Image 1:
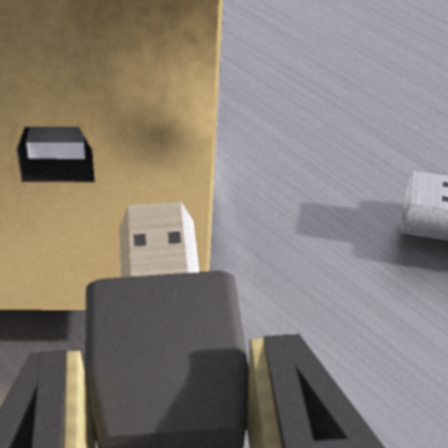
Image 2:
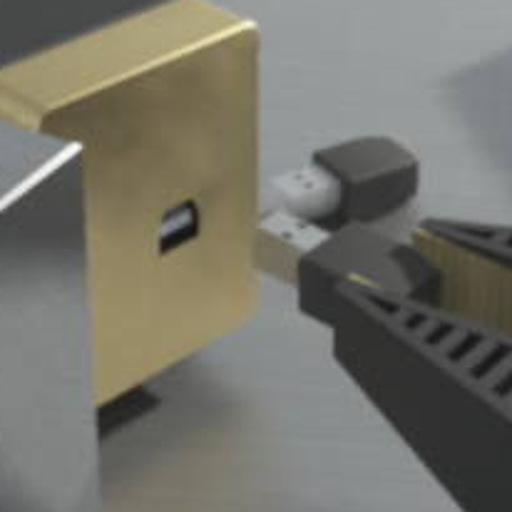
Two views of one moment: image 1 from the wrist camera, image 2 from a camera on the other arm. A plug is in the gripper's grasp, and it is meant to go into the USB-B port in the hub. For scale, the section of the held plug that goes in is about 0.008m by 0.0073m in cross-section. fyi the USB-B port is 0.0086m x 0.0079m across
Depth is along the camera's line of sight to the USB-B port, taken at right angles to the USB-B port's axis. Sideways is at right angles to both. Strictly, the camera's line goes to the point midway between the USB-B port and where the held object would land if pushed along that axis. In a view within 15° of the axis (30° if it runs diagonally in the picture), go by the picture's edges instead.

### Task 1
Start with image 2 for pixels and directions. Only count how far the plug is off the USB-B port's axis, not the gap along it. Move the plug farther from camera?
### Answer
No
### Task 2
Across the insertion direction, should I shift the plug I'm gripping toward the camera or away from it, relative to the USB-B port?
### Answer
I should shift it toward the camera.
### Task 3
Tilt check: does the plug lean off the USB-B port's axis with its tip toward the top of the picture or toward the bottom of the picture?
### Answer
Down
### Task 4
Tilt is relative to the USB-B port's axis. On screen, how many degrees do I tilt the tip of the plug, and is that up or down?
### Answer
3°, up
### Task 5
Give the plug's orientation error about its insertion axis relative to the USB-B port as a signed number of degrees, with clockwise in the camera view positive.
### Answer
-2°
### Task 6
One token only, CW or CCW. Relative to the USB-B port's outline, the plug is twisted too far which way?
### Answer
CCW
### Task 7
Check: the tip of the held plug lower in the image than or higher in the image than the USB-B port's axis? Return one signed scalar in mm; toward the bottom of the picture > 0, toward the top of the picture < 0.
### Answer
-5.6
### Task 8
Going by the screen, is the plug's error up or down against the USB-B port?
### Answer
The error is up on the screen.
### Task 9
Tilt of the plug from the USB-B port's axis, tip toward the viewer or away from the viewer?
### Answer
Toward
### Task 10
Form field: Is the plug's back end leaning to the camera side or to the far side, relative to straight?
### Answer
The back end leans 3° to the far side.
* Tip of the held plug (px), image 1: [156, 227]
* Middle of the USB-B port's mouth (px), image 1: [55, 155]
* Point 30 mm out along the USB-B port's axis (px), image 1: [22, 363]
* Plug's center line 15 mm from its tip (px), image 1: [163, 331]
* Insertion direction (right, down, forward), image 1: [0.02, -0.74, 0.68]
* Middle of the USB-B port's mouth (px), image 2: [178, 225]
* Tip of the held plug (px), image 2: [267, 236]
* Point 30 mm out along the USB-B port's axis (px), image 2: [316, 306]
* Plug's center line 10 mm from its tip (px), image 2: [315, 259]
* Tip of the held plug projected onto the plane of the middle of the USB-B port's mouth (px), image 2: [231, 215]
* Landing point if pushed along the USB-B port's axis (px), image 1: [157, 178]
